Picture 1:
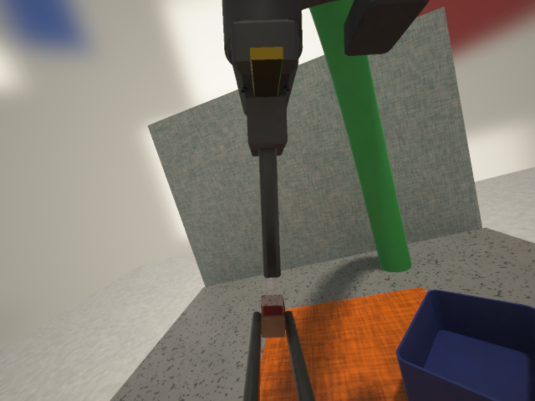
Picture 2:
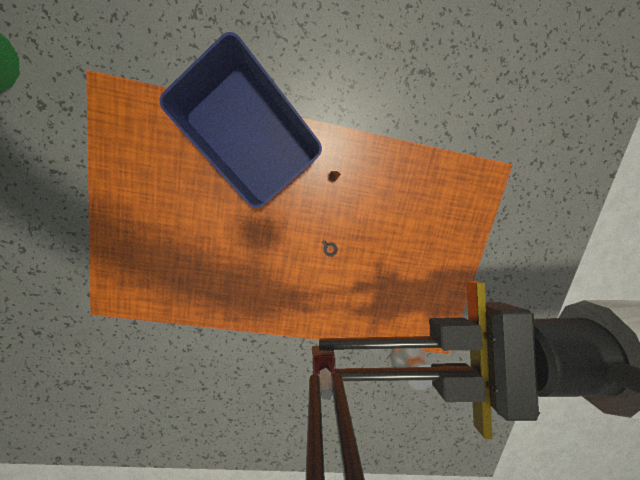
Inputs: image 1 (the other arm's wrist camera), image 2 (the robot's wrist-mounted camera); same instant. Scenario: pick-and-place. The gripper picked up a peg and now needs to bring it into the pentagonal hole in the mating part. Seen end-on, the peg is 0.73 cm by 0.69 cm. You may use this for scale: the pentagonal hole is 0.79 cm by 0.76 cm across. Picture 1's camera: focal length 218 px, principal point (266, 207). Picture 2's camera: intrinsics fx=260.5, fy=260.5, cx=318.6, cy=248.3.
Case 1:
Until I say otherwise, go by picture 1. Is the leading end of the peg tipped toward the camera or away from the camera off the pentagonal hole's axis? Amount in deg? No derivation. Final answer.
toward, 1.0 deg
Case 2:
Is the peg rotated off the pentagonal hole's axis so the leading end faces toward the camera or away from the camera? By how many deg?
toward, 1.0 deg
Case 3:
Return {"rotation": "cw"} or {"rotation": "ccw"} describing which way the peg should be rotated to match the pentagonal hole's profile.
{"rotation": "cw"}
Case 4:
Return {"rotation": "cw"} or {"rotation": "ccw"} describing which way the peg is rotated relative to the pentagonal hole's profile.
{"rotation": "ccw"}
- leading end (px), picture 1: (272, 289)
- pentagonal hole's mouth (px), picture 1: (272, 299)
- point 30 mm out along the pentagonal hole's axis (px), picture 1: (271, 258)
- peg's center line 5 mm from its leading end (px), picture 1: (272, 282)
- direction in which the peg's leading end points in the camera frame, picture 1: [0.04, 1.00, 0.06]
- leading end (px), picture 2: (324, 373)
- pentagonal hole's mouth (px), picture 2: (324, 368)
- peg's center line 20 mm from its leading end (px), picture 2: (326, 389)
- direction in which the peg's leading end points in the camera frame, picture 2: [-0.02, 0.01, 1.00]
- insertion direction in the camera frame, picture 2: [-0.04, 0.03, 1.00]
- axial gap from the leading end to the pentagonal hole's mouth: 7.9 mm
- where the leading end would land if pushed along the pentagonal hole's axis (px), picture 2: (324, 368)
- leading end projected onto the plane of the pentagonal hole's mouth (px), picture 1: (272, 299)
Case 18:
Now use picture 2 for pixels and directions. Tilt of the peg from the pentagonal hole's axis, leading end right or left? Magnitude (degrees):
right, 1.1 deg
